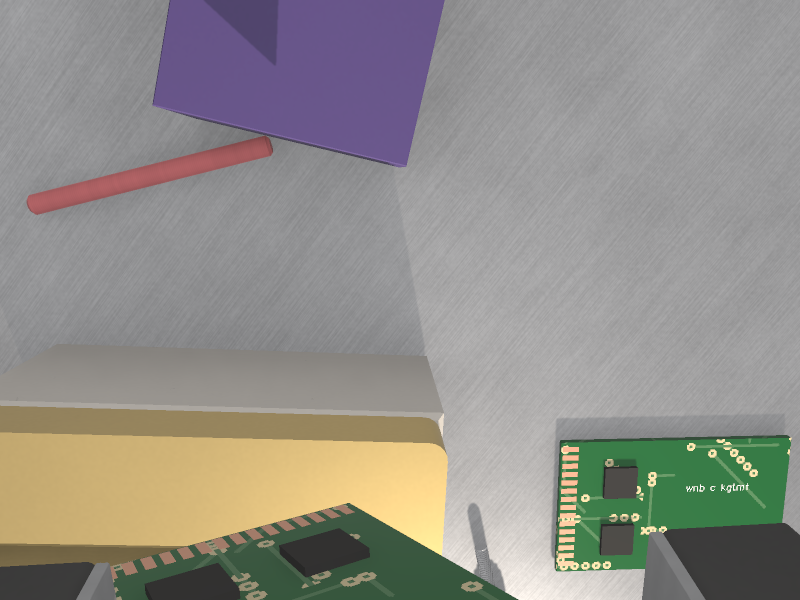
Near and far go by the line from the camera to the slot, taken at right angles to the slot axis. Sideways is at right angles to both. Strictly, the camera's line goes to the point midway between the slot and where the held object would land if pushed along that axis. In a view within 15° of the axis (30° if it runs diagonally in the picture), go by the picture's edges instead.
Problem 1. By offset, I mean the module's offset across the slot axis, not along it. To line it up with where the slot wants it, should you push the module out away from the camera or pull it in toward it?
Push out
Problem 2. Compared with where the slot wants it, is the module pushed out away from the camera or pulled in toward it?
Pulled in
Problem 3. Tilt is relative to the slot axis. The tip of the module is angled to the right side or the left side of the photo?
It is angled to the left side.
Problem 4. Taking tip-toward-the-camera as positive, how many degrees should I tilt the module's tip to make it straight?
24 degrees
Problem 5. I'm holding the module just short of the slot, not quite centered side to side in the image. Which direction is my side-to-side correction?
Leftward.
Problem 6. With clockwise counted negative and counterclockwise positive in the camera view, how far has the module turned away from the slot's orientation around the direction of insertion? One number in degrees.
+4°
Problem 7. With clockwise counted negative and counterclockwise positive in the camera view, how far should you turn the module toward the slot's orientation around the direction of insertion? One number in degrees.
-4°
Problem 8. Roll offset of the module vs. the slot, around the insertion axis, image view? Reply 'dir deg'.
ccw 4
